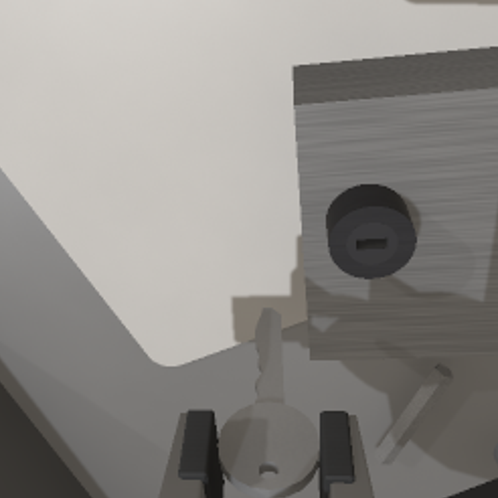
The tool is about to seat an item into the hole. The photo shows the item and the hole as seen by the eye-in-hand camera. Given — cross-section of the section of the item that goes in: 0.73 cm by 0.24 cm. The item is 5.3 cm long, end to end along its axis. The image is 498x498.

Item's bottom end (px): (267, 310)
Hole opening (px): (372, 244)
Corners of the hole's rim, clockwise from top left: (356, 239), (387, 238), (387, 248), (356, 249)
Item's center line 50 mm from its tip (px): (269, 478)
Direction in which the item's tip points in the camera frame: [0.05, -0.58, 0.81]
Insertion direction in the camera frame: [0.09, -0.53, 0.85]
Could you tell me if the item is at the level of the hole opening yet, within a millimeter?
No
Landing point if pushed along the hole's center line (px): (268, 291)
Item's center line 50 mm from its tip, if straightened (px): (260, 468)
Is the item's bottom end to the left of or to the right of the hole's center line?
Left
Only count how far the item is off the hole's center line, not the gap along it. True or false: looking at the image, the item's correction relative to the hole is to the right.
True
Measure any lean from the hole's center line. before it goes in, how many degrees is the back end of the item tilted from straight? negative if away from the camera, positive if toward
-4°
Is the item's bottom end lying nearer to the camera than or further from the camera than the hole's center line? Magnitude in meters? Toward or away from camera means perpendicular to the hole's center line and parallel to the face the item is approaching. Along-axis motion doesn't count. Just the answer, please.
Further, 0.0132 m
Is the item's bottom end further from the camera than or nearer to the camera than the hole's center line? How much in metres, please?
Further, 0.0132 m
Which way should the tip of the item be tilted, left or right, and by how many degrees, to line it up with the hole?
Right, 2 degrees
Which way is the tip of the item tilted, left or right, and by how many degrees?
Left, 2 degrees
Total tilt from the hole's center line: 4 deg
